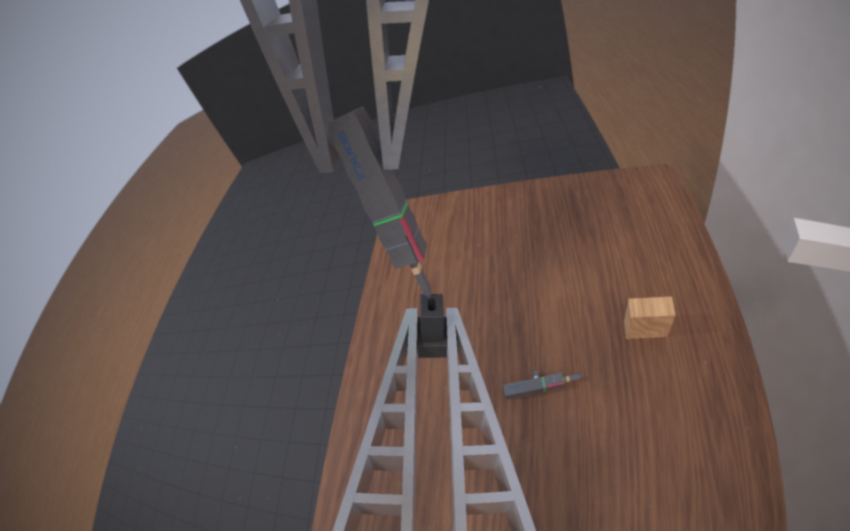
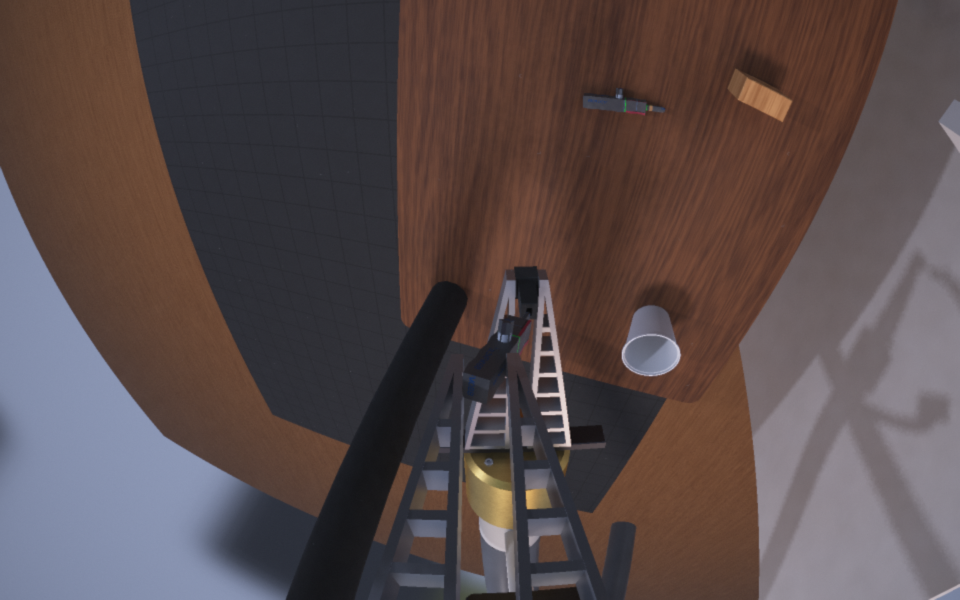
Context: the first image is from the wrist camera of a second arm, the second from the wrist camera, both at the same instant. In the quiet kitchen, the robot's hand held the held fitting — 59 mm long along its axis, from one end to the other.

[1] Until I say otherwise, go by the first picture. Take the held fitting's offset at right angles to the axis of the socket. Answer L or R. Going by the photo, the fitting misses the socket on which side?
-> L
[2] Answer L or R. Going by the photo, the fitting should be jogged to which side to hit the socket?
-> R
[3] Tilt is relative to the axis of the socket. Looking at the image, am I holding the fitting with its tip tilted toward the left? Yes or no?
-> No
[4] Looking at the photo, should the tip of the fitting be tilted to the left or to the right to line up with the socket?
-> To the left.
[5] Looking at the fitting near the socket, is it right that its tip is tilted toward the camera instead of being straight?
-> Yes
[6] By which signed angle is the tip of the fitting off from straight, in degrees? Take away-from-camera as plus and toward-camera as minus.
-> -20°
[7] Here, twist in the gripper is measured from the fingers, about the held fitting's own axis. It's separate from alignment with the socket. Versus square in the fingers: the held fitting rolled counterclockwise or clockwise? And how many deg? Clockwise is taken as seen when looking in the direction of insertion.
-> Clockwise, 7 degrees
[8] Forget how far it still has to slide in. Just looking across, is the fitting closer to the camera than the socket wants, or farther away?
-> farther away
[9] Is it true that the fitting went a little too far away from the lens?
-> Yes
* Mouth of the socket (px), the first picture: (431, 304)
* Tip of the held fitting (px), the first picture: (429, 294)
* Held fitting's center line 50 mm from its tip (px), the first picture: (358, 145)
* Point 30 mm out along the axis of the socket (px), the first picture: (430, 235)
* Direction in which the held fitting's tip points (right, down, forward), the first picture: [0.38, 0.82, 0.44]
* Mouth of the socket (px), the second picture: (529, 312)
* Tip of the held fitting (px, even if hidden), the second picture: (528, 315)
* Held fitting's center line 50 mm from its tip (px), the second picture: (485, 374)
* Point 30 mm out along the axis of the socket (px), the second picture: (535, 366)
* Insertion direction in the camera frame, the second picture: [0.00, -0.65, 0.76]
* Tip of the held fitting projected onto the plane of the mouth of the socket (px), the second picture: (527, 309)
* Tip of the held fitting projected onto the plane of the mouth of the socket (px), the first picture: (429, 301)
